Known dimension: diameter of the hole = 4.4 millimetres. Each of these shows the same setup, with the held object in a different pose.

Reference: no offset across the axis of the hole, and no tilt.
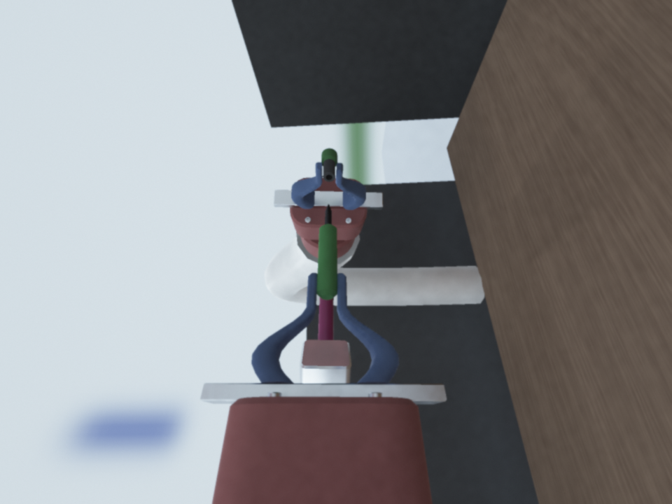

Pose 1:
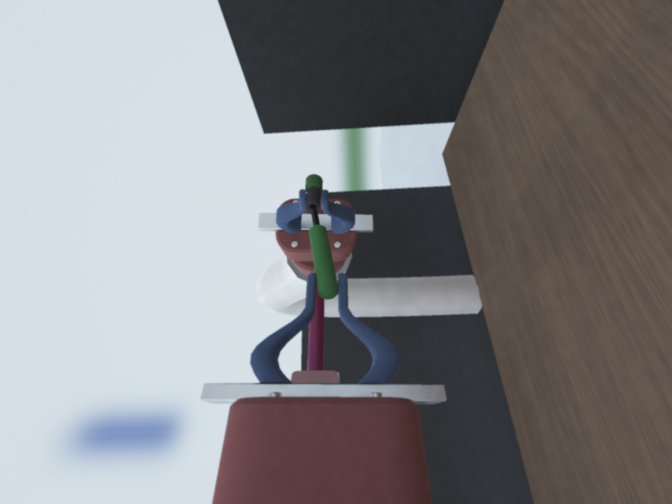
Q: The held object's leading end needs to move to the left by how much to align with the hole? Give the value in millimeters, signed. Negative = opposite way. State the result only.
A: 0
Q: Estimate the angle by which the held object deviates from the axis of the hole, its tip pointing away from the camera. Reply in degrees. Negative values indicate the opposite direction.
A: 1.3
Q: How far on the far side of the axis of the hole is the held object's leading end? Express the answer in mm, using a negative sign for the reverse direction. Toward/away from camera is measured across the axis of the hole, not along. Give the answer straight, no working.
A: -1
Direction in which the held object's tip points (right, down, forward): [-0.18, -0.82, 0.55]
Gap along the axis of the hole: 0 mm

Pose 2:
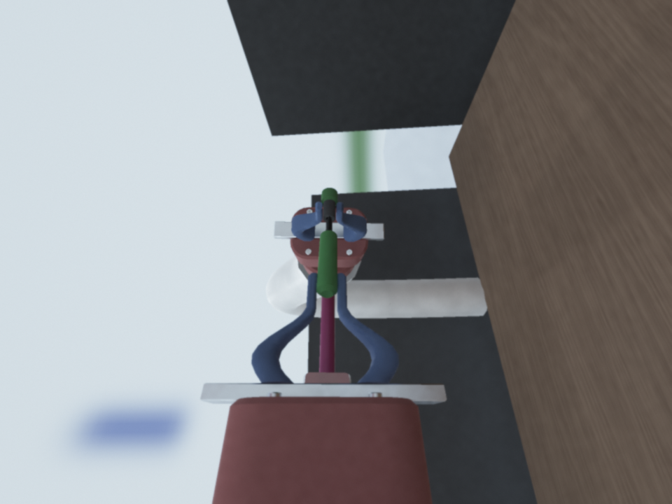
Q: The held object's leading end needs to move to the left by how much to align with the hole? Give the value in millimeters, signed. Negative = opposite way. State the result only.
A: 0
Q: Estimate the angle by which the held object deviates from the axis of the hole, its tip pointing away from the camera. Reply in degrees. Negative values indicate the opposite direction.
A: 12.2
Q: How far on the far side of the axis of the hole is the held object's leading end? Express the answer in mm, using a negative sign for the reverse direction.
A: -3
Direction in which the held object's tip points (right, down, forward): [0.00, -0.70, 0.71]
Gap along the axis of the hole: 0 mm

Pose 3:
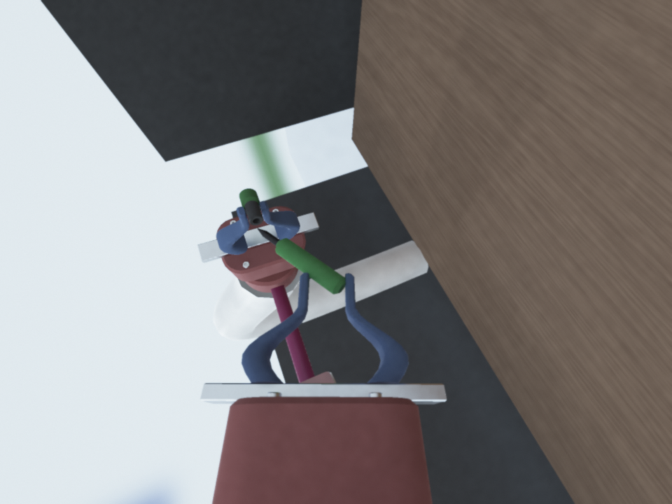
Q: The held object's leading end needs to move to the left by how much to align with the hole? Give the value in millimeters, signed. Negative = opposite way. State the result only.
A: -1
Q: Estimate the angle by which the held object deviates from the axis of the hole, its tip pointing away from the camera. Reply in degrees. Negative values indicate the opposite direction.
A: 2.0
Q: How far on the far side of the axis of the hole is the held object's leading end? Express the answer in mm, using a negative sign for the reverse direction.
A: -2
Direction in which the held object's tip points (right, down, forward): [-0.78, -0.51, 0.35]
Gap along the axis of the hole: 7 mm

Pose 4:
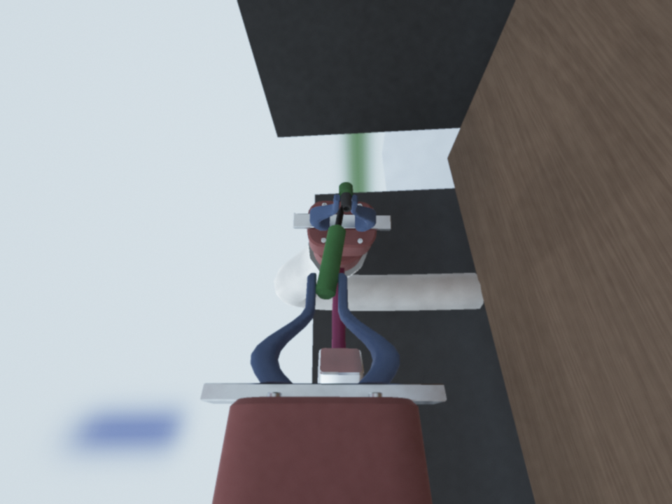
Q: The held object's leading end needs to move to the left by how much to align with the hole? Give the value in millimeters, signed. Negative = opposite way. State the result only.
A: -3
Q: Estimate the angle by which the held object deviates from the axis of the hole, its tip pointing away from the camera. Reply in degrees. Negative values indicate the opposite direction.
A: 0.9
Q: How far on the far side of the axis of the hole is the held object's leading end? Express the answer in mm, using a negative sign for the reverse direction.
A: -30
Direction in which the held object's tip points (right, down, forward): [0.15, -0.82, 0.55]
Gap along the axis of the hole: 25 mm

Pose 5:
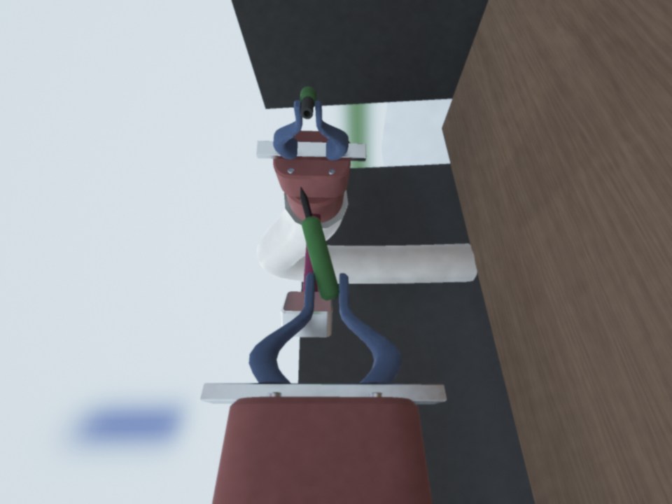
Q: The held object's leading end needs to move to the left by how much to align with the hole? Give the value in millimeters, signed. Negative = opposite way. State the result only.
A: 1
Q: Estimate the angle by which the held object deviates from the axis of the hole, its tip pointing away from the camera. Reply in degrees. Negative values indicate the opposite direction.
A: -22.0
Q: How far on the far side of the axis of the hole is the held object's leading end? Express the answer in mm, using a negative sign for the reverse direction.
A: 3
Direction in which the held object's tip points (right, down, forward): [-0.27, -0.95, 0.13]
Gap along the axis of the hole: 62 mm

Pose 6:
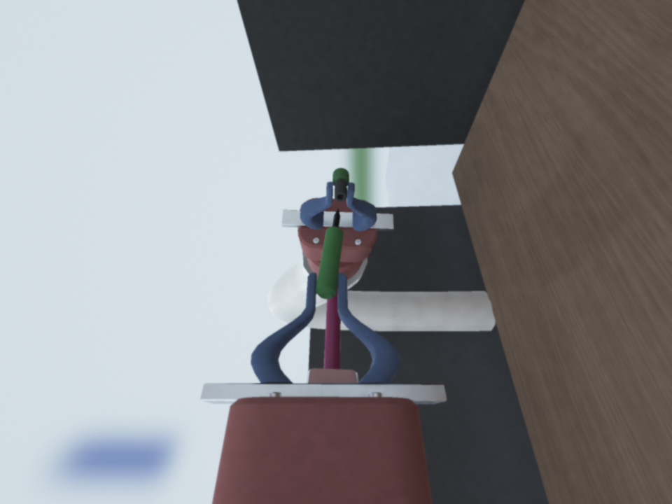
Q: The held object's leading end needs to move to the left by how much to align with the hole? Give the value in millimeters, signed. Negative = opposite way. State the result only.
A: -1
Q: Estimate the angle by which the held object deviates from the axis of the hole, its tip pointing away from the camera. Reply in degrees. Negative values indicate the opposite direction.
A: 0.2
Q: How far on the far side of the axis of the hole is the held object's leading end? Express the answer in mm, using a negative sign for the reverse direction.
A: 2
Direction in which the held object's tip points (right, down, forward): [0.11, -0.78, 0.61]
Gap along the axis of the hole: 9 mm

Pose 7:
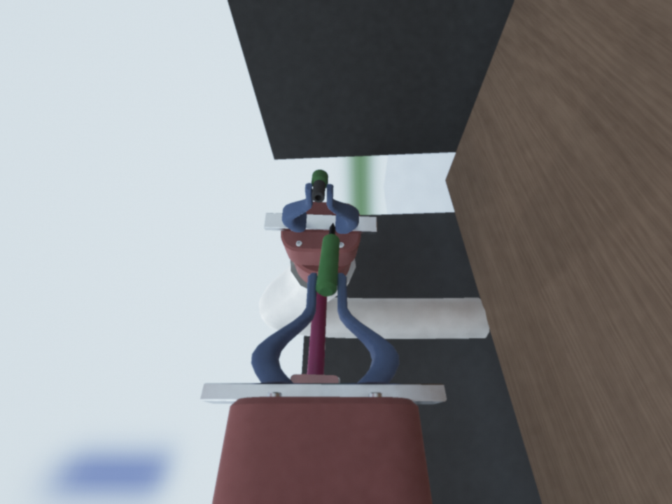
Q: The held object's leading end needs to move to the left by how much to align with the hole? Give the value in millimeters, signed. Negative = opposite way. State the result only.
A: 10
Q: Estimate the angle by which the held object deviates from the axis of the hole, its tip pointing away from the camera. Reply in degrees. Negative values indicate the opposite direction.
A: 11.6
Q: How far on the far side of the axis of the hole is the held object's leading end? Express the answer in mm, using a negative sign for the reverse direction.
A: 13
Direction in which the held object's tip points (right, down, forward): [0.05, -0.62, 0.78]
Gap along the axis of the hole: 8 mm
